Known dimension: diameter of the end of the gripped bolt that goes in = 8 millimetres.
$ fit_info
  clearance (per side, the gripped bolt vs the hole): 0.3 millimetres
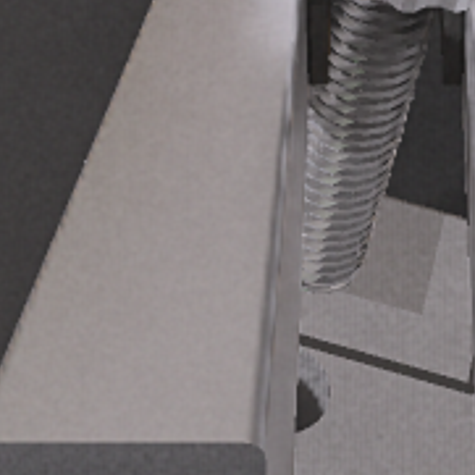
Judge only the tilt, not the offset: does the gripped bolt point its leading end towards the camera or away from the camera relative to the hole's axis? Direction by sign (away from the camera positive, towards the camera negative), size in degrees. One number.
0
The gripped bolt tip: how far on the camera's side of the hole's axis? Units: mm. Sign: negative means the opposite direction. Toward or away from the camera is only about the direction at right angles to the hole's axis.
0.0
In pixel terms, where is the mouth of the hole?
(280, 387)
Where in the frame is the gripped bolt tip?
(314, 252)
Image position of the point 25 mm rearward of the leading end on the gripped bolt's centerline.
(370, 32)
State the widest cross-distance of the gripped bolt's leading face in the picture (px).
100 px
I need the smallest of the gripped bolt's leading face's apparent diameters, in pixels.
82 px
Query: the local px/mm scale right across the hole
12.0
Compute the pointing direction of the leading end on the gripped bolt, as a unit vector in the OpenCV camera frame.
[-0.18, 0.75, 0.64]
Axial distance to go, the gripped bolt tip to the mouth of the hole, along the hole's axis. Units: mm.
19.0 mm
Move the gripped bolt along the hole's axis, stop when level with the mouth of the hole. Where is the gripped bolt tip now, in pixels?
(279, 387)
